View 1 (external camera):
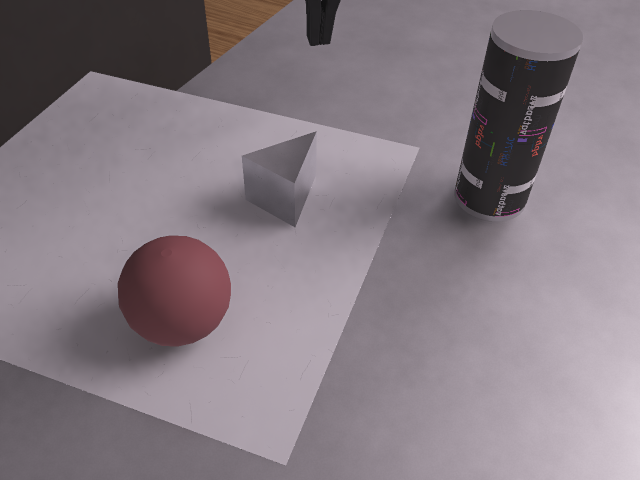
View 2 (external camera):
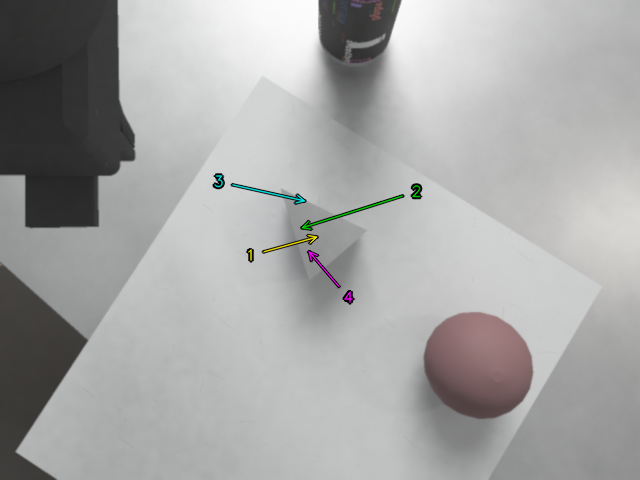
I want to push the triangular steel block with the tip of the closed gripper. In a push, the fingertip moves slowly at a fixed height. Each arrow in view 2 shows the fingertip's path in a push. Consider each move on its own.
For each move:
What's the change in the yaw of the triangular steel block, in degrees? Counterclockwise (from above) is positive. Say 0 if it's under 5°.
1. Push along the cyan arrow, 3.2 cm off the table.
-35
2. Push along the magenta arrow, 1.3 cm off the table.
-34
